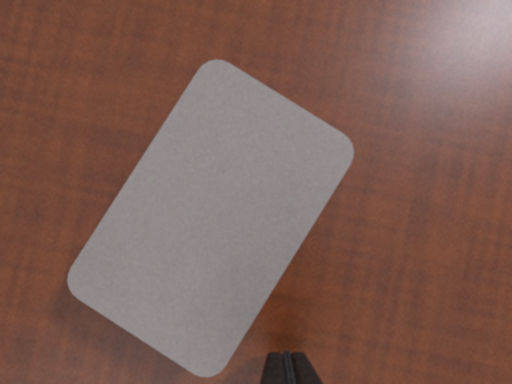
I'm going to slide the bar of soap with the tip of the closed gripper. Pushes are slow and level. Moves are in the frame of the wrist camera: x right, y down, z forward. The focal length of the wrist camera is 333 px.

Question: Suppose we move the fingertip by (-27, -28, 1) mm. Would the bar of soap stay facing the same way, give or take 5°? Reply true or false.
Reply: false
